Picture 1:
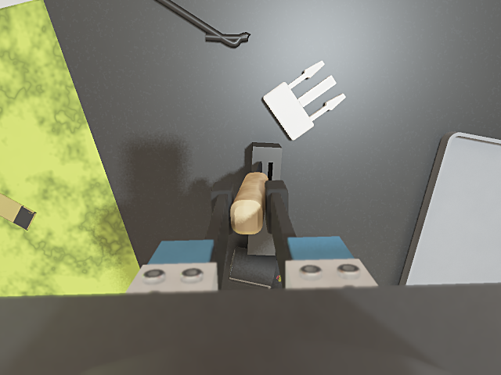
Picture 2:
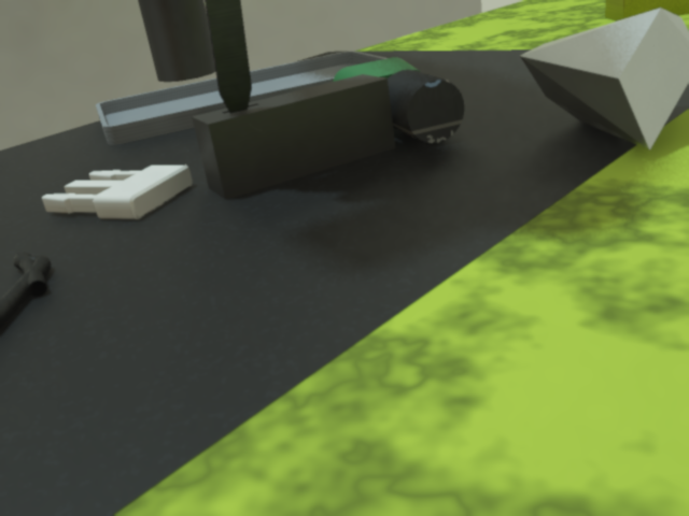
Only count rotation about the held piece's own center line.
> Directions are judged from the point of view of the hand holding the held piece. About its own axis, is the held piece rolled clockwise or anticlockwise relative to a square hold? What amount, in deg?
0°
